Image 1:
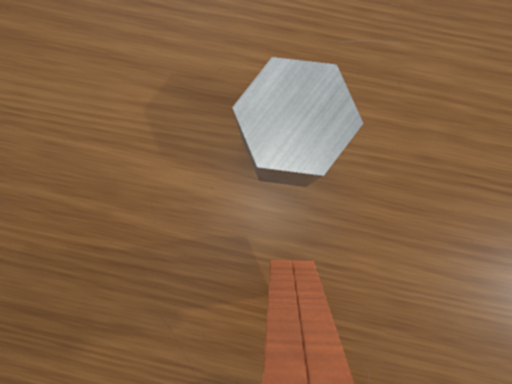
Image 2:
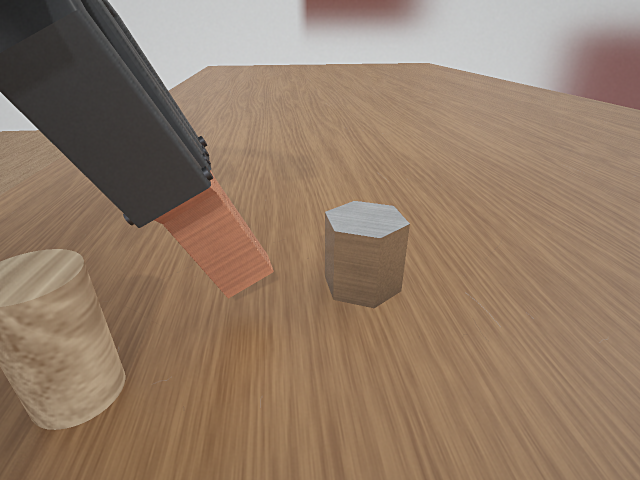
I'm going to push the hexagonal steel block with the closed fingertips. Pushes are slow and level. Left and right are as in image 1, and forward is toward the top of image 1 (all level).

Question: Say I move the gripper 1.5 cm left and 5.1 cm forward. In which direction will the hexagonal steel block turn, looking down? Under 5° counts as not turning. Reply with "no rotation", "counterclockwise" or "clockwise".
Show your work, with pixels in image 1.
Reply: The push goes from (290, 287) to (247, 142).
In image 1, it goes mostly up.
The center of mass is at (291, 132).
The push's line passes left of the center of mass.
Pushing up, left of the center of mass, turns it clockwise.
Answer: clockwise
